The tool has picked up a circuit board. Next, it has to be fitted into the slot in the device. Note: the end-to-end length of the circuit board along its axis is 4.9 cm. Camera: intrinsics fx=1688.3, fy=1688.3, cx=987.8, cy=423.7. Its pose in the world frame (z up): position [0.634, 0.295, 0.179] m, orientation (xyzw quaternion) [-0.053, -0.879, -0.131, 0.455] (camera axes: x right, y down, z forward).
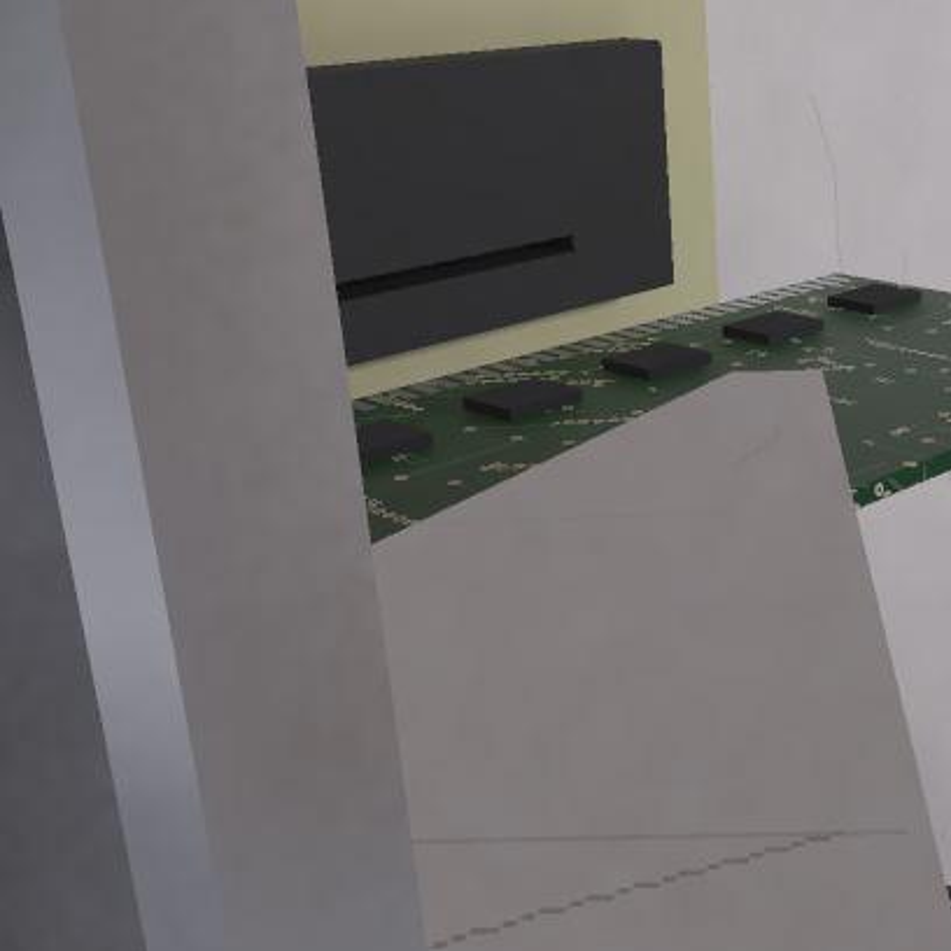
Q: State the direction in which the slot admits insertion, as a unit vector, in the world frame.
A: [0.00, 0.00, -1.00]
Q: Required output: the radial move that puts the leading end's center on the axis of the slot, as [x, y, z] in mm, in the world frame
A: [-6.7, 2.6, 0.0]
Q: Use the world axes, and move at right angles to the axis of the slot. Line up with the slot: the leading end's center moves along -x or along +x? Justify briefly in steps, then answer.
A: Move toward the bottom of the picture ≈ -0.3 mm, along [0.39, 0.92, 0.00]
Move to the far side ≈ 7.2 mm, along [-0.92, 0.39, 0.00]
x: -0.3 × 0.39 + 7.2 × -0.92 = -6.7 mm
Answer: -x
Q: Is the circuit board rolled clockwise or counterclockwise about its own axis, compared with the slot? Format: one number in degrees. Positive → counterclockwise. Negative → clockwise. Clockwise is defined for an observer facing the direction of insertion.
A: 1
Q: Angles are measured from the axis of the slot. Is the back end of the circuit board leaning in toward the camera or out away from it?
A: toward
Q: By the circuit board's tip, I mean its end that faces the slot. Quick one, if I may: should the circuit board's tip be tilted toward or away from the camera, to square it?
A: Toward
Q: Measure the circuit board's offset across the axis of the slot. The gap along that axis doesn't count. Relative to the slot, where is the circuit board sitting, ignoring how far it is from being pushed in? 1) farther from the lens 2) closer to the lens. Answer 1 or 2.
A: 2
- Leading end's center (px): (461, 379)
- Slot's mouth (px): (229, 316)
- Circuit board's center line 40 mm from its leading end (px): (788, 467)
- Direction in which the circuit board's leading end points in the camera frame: [-0.78, -0.18, 0.60]
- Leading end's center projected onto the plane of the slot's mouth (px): (165, 302)
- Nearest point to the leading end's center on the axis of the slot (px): (524, 393)
